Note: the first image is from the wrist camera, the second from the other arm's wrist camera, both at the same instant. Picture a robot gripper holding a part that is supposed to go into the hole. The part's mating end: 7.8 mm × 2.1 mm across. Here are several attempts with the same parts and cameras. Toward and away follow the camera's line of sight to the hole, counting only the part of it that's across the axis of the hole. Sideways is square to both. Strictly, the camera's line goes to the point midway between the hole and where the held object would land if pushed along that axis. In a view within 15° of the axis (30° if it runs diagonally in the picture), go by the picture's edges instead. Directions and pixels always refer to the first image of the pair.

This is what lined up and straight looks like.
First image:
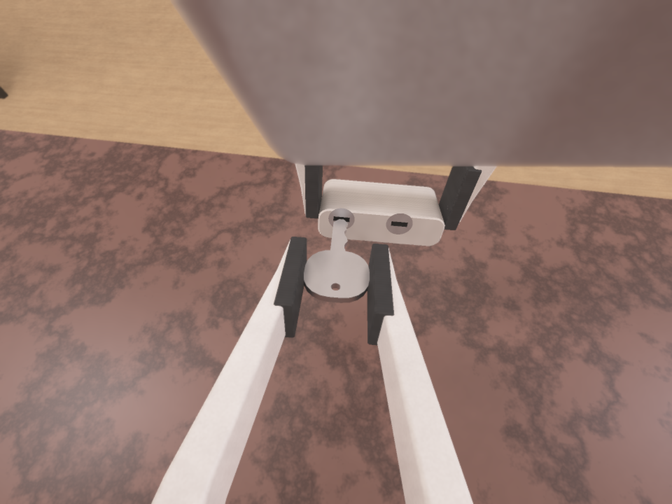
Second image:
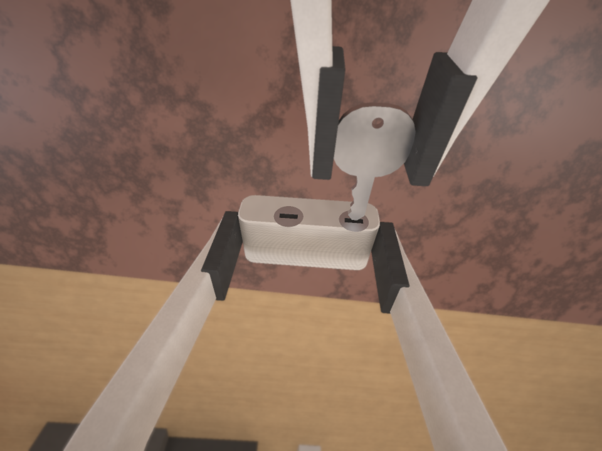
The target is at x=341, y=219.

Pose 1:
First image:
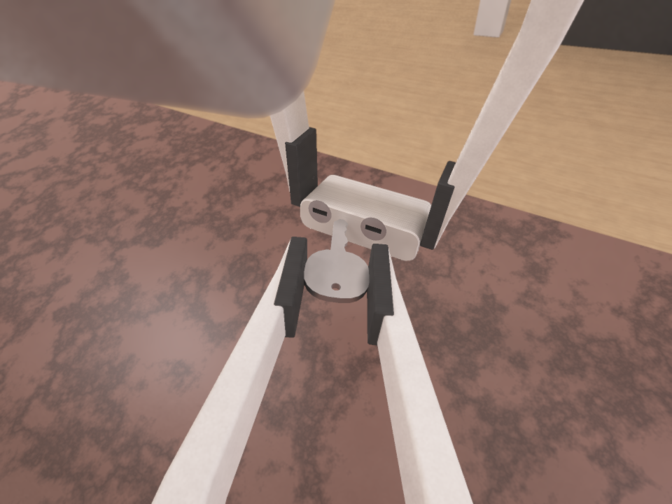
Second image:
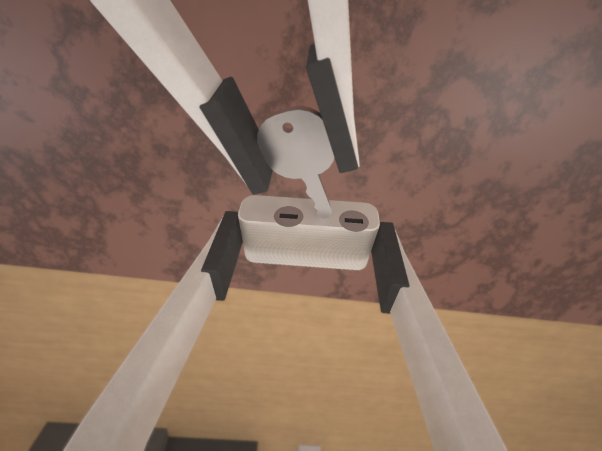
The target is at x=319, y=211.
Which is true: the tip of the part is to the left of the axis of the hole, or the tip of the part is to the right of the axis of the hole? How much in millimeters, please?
12 mm right
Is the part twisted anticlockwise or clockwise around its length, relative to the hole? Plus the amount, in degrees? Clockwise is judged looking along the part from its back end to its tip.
4 degrees clockwise
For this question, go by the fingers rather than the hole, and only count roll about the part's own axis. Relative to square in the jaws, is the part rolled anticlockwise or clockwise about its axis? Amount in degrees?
4 degrees clockwise
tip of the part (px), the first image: x=341, y=221
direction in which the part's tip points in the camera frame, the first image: [0.06, -0.67, 0.74]
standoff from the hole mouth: 1 mm

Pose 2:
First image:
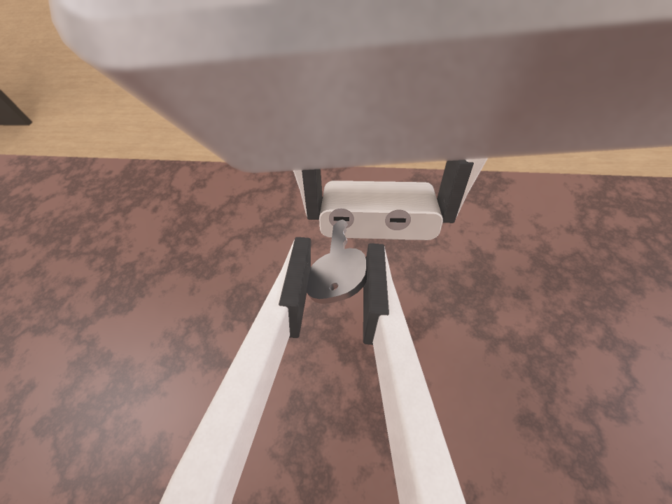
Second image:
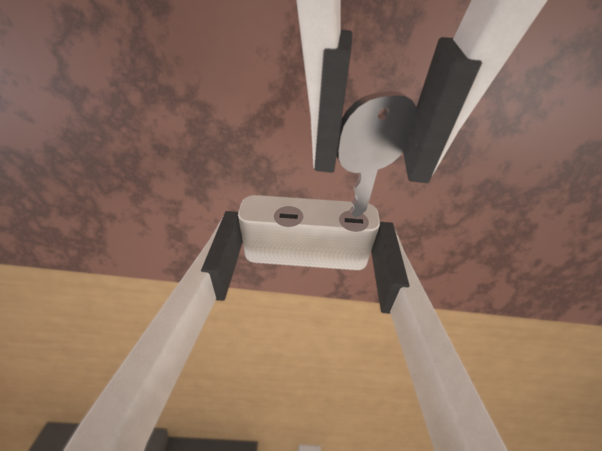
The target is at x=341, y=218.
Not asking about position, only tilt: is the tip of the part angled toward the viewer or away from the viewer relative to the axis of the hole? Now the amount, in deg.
1 degree away
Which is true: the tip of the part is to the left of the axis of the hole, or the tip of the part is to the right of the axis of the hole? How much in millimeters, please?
0 mm
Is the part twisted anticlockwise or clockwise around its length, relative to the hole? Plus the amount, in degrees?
22 degrees anticlockwise
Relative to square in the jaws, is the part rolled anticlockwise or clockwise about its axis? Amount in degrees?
26 degrees anticlockwise
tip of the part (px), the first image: x=341, y=221
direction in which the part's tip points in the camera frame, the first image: [0.06, -0.66, 0.75]
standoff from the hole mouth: 7 mm

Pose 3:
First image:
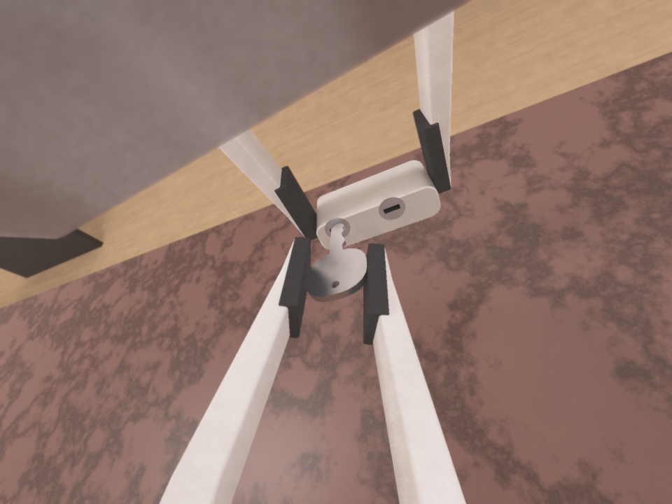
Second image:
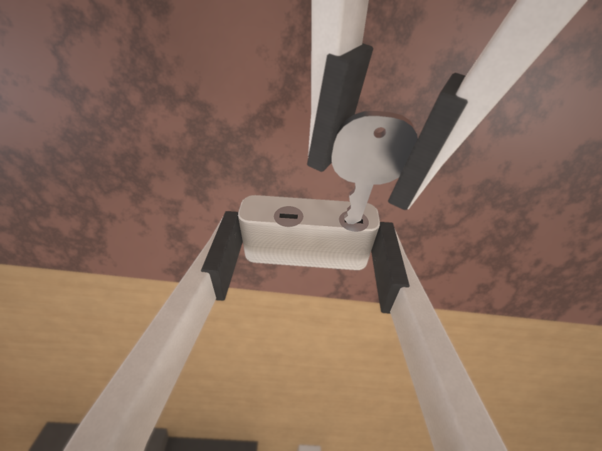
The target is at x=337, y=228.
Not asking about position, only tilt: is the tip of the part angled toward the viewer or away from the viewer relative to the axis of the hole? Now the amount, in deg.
3 degrees away
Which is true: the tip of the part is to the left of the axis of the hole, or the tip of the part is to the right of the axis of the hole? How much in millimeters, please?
1 mm right
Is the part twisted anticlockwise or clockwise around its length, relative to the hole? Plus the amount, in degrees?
1 degree clockwise
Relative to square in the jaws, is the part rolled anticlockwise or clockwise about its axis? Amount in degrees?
26 degrees anticlockwise
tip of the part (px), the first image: x=339, y=225
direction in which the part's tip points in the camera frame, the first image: [0.03, -0.60, 0.80]
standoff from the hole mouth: 2 mm
